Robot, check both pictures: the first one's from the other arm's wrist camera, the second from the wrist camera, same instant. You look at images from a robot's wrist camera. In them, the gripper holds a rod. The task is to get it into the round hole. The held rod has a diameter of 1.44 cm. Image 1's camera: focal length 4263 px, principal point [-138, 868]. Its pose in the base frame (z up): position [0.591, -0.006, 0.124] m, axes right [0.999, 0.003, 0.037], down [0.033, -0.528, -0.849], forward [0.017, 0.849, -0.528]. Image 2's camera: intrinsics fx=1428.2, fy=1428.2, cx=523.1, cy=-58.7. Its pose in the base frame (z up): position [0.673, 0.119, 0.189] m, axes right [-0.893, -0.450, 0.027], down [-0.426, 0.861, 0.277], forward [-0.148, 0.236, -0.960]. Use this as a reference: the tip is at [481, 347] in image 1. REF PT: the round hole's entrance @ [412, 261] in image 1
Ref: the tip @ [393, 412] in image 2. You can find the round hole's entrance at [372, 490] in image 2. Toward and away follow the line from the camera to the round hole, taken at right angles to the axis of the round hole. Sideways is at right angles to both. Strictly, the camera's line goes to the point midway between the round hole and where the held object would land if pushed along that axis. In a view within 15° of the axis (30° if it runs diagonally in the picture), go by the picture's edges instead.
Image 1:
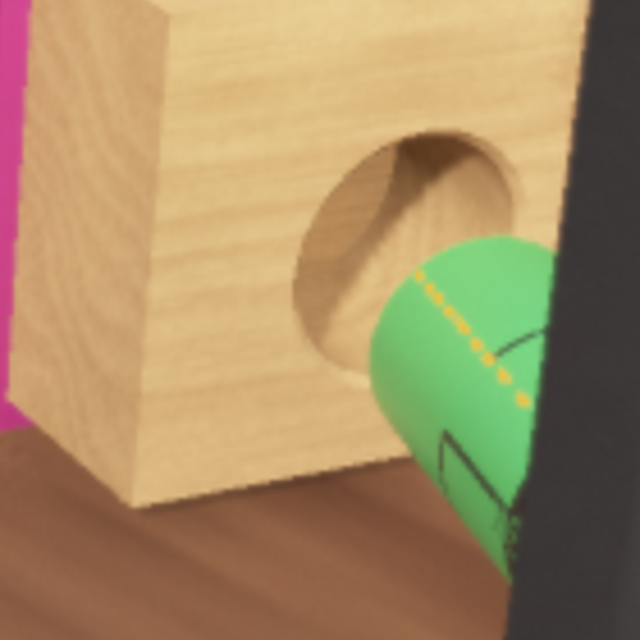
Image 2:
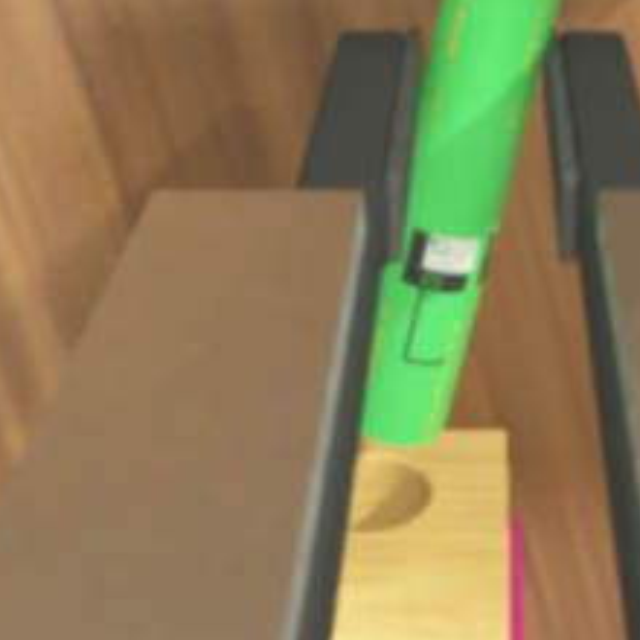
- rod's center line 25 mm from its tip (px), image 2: [433, 256]
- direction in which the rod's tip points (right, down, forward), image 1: [-0.22, -0.51, 0.83]
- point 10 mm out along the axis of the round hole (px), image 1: [499, 323]
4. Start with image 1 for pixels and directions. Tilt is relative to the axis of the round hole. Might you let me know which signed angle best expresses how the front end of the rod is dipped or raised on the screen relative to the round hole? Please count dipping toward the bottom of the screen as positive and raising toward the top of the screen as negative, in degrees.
-7°
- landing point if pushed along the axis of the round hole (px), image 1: [370, 266]
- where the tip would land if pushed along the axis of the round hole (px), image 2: [394, 491]
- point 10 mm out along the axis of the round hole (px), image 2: [370, 429]
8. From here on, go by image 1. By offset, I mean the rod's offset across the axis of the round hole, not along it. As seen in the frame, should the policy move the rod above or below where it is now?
Above
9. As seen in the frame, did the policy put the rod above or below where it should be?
Below
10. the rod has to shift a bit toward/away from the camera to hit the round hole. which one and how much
away, 2.6 mm
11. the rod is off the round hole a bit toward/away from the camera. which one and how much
toward, 2.6 mm
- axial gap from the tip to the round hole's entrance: 12.8 mm
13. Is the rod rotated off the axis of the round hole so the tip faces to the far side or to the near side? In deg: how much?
11° to the far side
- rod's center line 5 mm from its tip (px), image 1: [509, 381]
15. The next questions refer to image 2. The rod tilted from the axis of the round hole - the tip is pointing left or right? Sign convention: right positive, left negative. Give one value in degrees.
-13
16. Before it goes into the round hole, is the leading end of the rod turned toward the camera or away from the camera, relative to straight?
away
